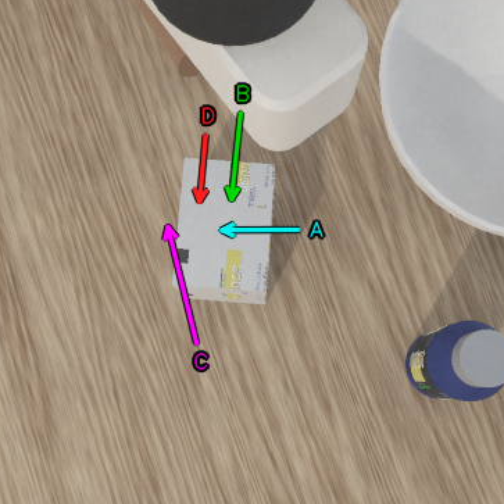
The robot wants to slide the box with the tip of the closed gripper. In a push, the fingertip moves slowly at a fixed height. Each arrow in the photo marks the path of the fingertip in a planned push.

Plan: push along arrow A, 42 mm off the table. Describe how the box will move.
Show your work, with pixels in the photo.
The push goes from [298, 229] to [221, 230].
In the photo, it goes mostly left.
The center of mass is at [227, 235]. Projected to the push's height, it's at [225, 230].
The push's line passes through the center of mass.
Pushing left, through the center of mass, slides it with almost no turn.
Answer: It slides along with almost no turn.
